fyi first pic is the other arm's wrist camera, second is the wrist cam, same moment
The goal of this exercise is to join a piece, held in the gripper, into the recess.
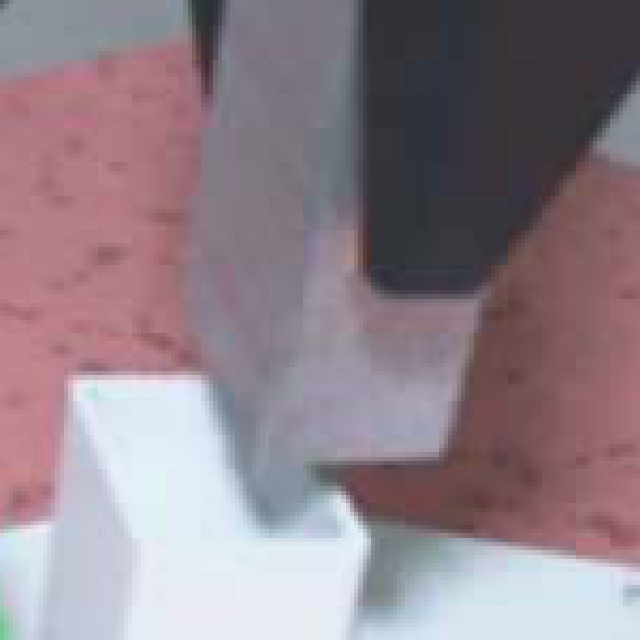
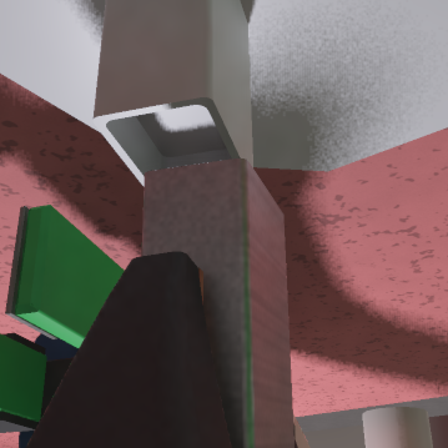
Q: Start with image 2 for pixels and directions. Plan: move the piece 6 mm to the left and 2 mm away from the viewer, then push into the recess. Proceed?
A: Not yet. Tilt the piece's back end 7 degrees toward the viewer, pivoting on its tip. Roll it 2 degrees clockwise, as seen from its back end. Then make that move, and slide it straight in.

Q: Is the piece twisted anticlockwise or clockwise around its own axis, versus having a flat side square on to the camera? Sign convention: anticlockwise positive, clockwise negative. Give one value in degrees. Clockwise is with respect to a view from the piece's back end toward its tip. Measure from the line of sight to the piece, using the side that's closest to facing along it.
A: +18
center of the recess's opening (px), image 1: [211, 458]
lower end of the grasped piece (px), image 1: [305, 370]
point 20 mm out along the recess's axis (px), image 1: [246, 250]
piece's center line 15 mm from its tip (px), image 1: [336, 219]
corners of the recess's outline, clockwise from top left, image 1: [85, 385], [263, 384], [351, 539], [152, 541]
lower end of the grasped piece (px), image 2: [220, 196]
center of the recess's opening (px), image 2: [180, 158]
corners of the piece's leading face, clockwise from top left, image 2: [141, 171], [245, 156], [285, 216], [200, 225]
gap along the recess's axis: 9 mm
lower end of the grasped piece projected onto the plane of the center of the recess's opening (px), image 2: [219, 150]
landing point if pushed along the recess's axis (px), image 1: [288, 456]

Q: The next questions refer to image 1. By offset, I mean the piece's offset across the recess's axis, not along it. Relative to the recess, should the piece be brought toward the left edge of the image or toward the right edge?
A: It should be brought toward the left edge.

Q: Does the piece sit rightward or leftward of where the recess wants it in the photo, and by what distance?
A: Rightward, 6 mm
